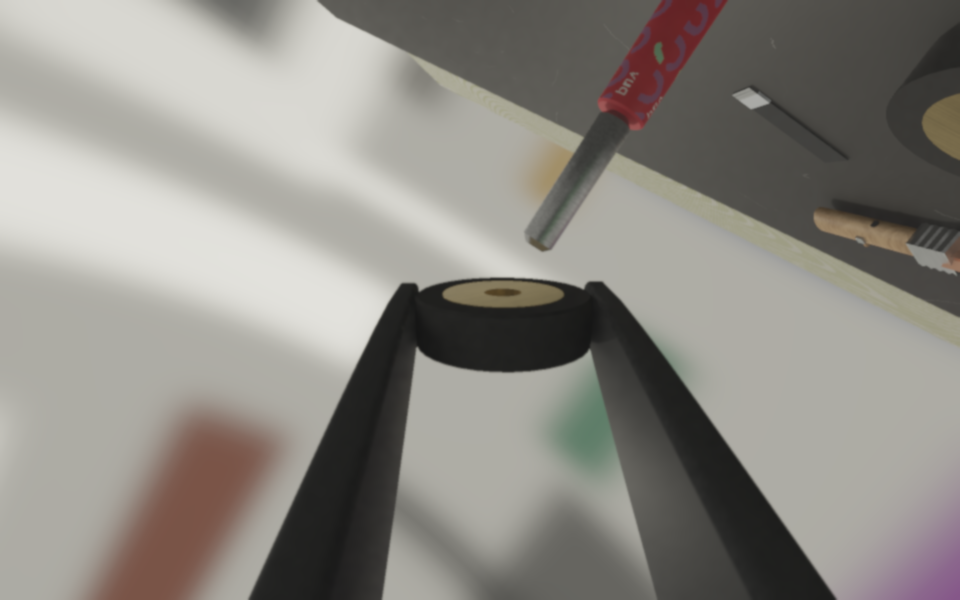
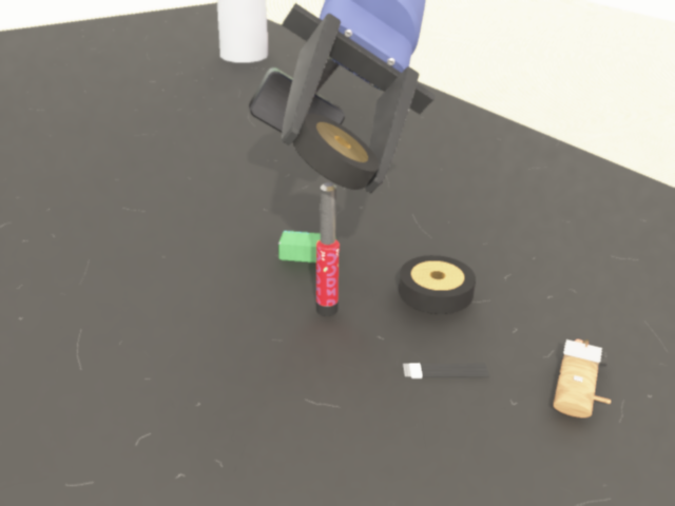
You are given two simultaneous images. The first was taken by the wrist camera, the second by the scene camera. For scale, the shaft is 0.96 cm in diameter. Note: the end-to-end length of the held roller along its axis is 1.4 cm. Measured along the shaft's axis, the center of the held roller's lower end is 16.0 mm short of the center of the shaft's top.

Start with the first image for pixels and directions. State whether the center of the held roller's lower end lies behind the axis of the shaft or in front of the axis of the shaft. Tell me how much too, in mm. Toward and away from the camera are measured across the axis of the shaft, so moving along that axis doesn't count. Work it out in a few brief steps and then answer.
The first image: leading end at (502, 292), shaft at (533, 246)
The second image: leading end at (328, 161), shaft at (328, 184)
Let g be the gap along the axis, d the offset away from the first image's camera, and s the offset to the right in the first image
s ≈ -0.3 mm
In the first image it looks 16.0 mm out along the axis: 1.0 g - 0.02 d = 16.0
In the second image it looks 13.5 mm out along the axis: 0.9 g - 0.44 d + 0.08 s = 13.5
Solving: g = 16.0 mm, d = 2.1 mm
Answer: behind, 2.1 mm

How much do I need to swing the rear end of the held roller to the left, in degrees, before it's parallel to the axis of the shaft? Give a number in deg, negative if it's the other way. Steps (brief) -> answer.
Leading end at (502, 292)
10 mm back along its center line: (502, 325)
If it were straight, that would be at (484, 320)
The difference has a component of 17.8 px to the right
At about 3.36 px/mm, that's 17.8 / 3.36 = 5.3 mm
Its rear end leans asin(5.3 / 10) = 32° that way, so its leading end points to the left
Answer: 32

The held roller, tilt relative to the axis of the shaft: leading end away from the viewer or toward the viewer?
toward
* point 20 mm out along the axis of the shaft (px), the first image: (495, 304)
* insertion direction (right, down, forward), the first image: [0.53, -0.83, -0.19]
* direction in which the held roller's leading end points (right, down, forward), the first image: [-0.01, -0.97, -0.23]
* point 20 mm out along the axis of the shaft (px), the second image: (328, 153)
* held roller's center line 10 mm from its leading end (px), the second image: (338, 148)
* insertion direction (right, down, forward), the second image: [-0.02, 0.85, 0.52]
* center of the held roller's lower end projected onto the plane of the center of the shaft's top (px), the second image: (328, 186)
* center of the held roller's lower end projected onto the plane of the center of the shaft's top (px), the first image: (533, 246)
